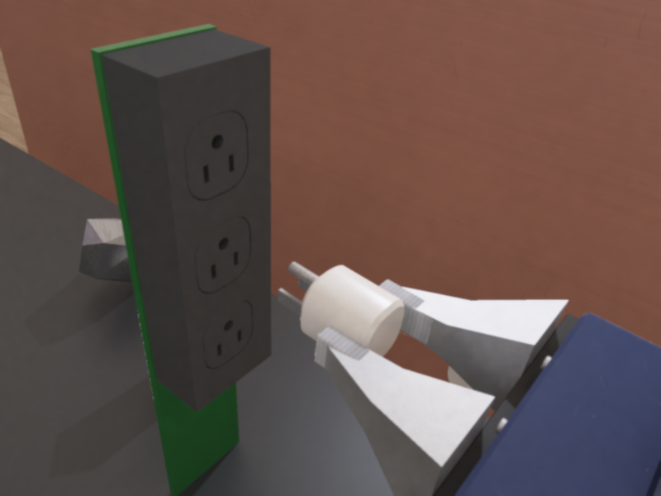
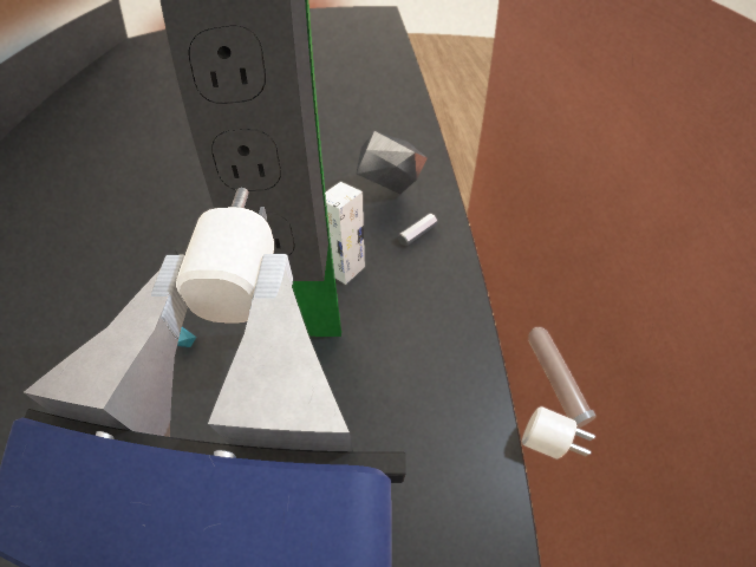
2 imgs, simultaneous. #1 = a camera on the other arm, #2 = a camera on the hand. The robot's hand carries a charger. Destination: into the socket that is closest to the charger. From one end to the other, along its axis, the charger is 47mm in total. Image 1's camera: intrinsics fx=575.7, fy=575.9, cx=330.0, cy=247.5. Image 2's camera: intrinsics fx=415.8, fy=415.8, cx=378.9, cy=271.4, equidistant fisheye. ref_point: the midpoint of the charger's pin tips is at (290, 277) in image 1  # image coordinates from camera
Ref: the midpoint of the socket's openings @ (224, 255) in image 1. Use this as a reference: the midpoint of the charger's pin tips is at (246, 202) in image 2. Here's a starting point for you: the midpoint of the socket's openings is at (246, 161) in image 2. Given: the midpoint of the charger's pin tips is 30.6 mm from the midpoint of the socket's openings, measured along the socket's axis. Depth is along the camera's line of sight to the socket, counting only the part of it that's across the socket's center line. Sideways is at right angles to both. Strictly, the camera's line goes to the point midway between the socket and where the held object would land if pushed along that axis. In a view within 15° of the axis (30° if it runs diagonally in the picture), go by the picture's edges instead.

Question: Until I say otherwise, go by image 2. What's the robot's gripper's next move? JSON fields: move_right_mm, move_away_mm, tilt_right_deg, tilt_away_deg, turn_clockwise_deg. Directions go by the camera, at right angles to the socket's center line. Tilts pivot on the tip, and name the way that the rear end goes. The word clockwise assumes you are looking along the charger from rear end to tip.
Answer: {"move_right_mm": -6.7, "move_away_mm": 4.1, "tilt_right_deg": -2, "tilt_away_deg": -3, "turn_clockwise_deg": 0}
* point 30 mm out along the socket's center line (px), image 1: (275, 286)
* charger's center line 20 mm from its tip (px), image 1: (328, 301)
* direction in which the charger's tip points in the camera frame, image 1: [-0.77, -0.45, 0.45]
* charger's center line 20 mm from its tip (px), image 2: (234, 240)
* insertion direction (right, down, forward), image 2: [0.00, -0.74, 0.67]
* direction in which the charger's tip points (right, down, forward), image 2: [-0.01, -0.78, 0.63]
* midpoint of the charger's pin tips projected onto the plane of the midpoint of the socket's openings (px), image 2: (262, 160)
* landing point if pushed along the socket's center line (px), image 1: (238, 247)
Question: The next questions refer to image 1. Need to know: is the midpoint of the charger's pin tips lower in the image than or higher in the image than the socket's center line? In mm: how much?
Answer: higher, 6 mm
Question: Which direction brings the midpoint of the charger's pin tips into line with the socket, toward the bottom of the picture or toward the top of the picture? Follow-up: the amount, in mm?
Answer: down, 6 mm
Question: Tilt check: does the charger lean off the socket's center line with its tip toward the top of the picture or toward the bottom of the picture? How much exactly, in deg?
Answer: up, 2 degrees
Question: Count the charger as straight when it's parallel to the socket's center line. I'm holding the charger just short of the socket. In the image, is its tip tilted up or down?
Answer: Up
